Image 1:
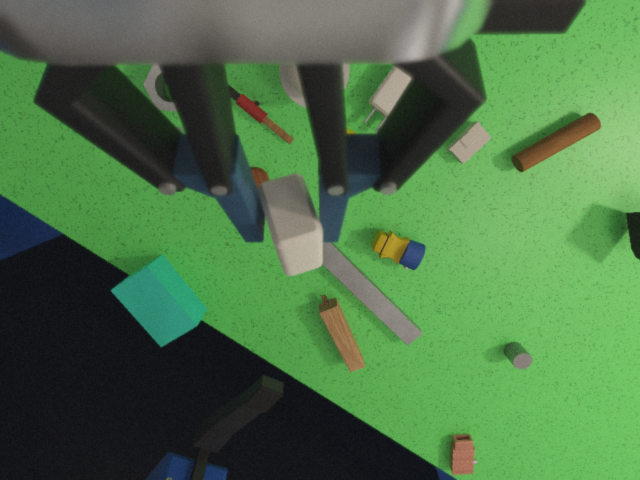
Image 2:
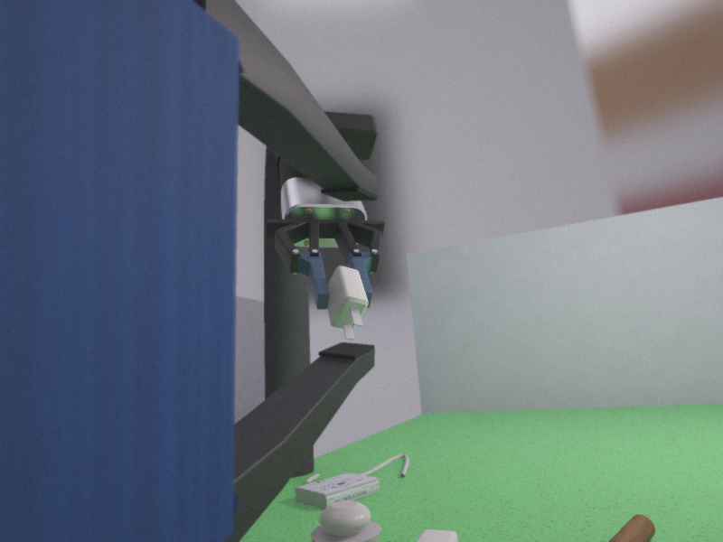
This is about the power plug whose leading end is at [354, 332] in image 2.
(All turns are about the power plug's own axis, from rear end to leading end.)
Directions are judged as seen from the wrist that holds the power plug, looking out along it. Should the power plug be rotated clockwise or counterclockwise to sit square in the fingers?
Clockwise

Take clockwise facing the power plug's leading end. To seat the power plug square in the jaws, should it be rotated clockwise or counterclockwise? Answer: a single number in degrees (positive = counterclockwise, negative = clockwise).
18

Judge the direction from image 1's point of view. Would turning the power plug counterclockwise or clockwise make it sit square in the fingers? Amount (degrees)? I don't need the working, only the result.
Clockwise, 18°

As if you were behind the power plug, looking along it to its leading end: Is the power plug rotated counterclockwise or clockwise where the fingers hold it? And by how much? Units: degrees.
Counterclockwise, 18°
